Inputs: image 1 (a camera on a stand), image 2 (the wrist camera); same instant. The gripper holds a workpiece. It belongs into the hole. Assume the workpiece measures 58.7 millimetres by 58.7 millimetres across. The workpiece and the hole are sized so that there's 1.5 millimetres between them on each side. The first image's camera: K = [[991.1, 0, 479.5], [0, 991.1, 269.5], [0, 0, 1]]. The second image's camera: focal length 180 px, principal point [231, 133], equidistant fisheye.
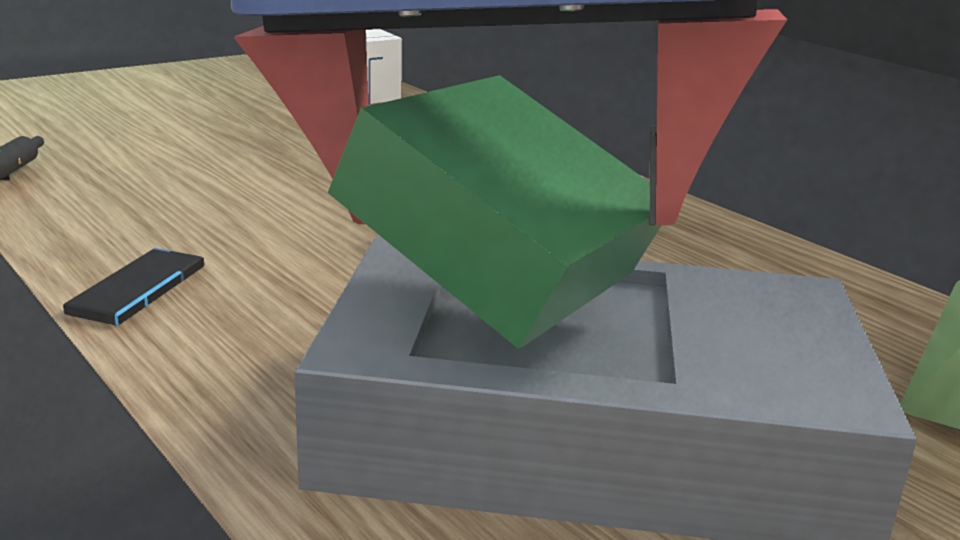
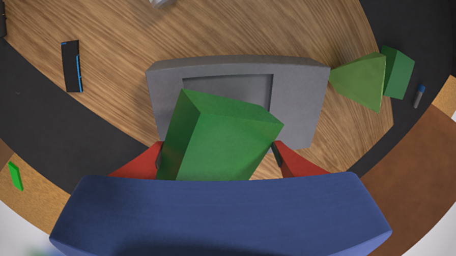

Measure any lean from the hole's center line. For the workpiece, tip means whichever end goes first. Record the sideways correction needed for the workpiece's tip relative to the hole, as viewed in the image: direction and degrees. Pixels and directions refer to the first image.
Right, 21°

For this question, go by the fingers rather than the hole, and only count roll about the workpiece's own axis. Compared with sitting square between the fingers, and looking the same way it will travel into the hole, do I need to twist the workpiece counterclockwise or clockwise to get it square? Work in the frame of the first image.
counterclockwise

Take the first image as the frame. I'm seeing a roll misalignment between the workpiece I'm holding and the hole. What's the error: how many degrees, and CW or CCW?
26° CW

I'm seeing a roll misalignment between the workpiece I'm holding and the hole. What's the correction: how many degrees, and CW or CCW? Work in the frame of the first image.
26° CCW

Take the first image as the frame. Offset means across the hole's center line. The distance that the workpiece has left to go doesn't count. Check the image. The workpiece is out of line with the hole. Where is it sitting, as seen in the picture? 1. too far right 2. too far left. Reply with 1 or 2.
2

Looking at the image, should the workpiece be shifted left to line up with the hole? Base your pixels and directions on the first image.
No

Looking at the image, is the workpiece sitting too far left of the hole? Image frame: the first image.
Yes

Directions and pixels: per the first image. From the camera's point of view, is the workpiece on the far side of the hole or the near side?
The near side

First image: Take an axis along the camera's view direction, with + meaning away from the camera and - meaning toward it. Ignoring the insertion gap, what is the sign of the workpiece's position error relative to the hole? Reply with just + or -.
-

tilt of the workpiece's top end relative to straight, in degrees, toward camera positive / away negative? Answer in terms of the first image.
+9°
